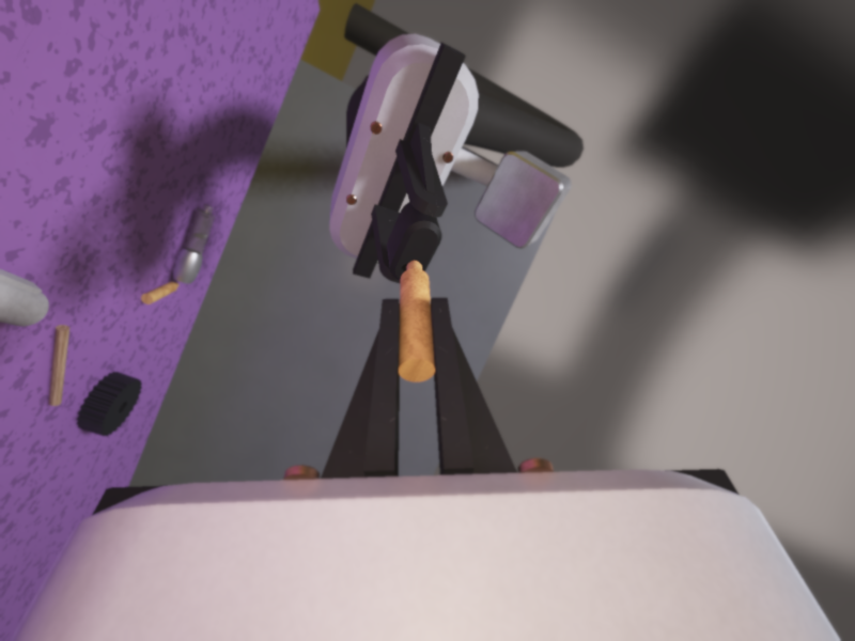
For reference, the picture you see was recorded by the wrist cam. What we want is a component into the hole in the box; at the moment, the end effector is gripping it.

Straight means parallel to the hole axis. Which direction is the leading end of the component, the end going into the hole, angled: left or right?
right

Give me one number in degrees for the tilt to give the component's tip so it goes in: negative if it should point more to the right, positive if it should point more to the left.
+6°

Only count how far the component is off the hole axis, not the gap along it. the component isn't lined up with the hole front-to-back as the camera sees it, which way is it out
forward, toward the camera

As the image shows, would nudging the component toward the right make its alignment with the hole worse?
Yes
